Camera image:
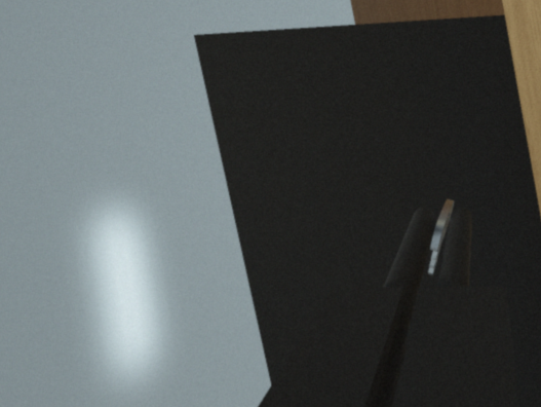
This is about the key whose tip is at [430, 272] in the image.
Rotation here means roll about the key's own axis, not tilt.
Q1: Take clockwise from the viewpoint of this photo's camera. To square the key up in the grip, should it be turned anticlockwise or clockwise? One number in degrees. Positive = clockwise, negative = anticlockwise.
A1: -13
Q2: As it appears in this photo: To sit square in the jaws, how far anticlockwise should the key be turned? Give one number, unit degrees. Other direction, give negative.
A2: 13
